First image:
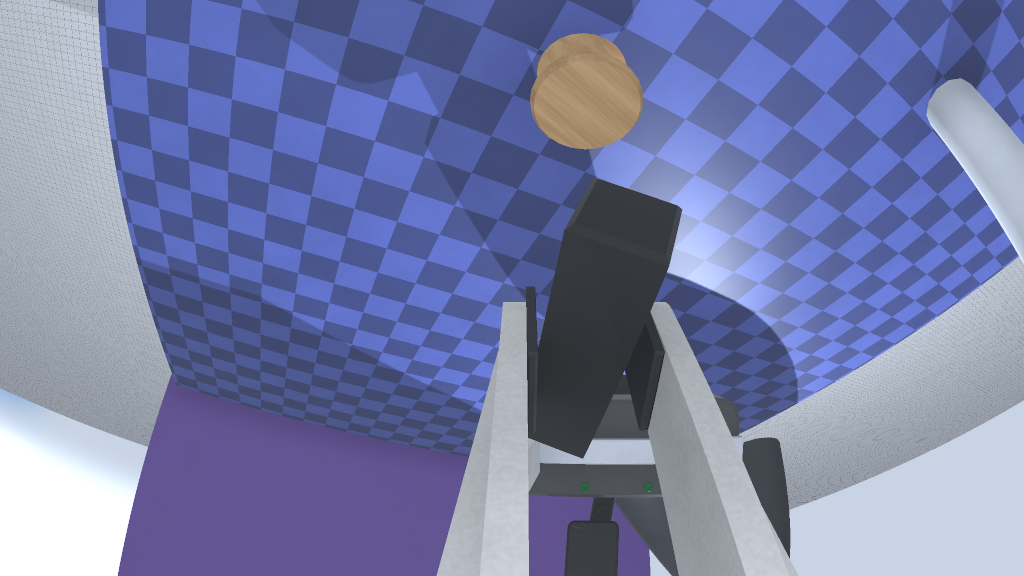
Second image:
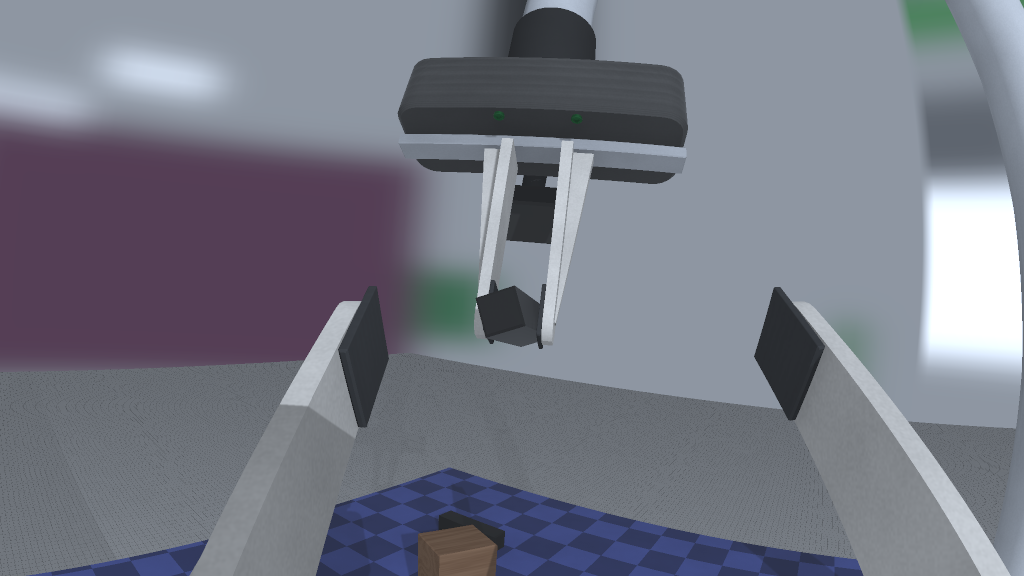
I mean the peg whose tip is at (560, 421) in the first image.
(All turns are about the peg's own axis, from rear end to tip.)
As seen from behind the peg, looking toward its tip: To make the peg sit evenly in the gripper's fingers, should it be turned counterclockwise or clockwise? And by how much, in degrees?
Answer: 21° counterclockwise
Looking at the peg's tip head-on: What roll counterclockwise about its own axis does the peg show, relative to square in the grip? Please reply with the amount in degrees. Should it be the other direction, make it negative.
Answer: 21
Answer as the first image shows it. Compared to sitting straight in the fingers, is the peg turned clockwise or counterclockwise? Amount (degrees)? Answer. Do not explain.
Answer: 21° clockwise
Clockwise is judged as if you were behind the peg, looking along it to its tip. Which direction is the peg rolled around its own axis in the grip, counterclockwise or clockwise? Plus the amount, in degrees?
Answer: 21° clockwise
